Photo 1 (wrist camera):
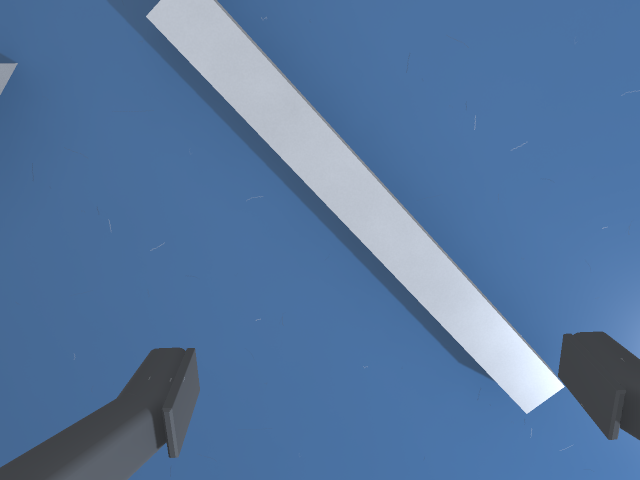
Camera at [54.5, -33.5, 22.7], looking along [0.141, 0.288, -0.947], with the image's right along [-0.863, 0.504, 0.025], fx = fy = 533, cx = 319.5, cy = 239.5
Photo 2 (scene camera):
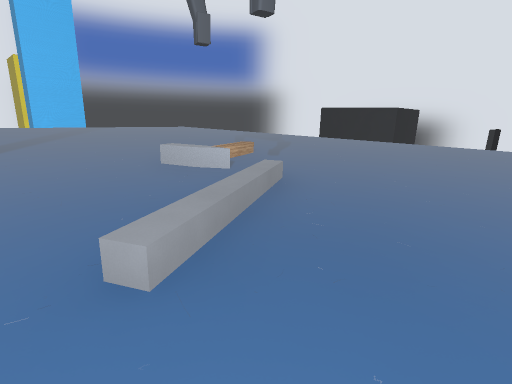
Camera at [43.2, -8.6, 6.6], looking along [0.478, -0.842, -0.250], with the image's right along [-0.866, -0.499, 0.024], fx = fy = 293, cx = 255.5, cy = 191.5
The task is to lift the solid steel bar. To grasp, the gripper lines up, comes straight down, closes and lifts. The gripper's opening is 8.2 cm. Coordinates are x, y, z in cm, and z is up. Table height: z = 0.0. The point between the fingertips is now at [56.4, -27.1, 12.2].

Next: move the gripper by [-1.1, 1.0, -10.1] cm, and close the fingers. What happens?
The fingers miss it, and close on air.
